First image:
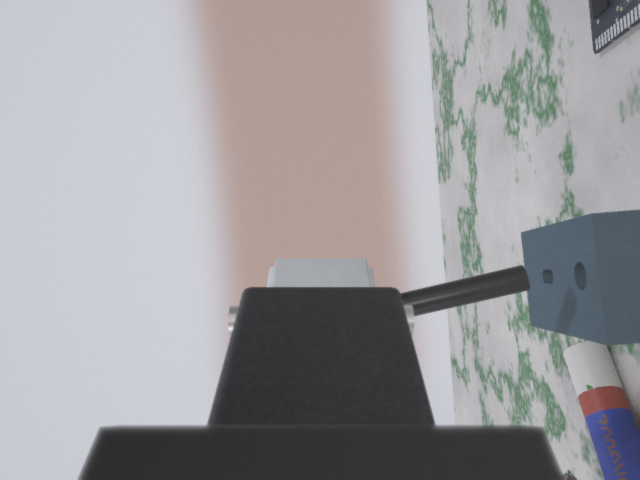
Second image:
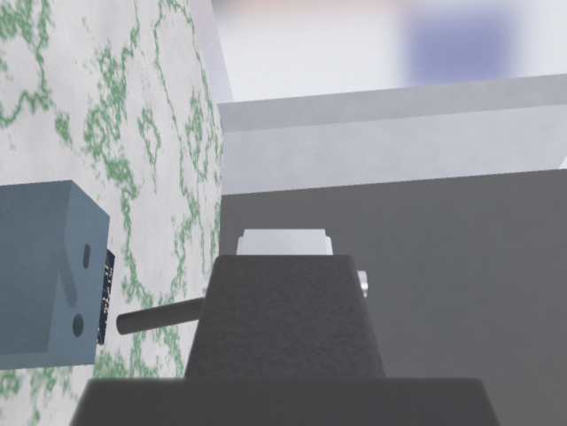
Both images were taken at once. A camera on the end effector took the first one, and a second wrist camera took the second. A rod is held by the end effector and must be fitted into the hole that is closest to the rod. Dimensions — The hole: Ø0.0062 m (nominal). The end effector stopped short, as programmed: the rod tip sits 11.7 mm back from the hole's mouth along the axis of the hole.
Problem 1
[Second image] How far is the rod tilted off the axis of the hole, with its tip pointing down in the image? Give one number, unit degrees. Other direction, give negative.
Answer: +7
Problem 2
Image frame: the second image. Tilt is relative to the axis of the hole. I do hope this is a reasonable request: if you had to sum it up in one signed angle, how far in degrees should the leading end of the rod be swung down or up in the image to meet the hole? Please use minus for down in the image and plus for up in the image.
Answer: +7°
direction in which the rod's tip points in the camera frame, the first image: [0.96, -0.24, -0.12]
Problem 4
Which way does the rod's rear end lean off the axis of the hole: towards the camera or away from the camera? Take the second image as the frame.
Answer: towards
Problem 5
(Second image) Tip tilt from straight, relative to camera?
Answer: 8° away from the camera.
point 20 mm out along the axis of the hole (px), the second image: [151, 320]
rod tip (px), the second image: [121, 324]
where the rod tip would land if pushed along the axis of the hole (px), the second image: [79, 327]
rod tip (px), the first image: [525, 277]
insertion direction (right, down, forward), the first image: [1.00, -0.08, -0.04]
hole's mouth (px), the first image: [580, 276]
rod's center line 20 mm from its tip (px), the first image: [432, 298]
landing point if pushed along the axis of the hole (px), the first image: [580, 273]
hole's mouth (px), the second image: [78, 325]
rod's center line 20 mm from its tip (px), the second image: [191, 310]
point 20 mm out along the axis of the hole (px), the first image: [485, 283]
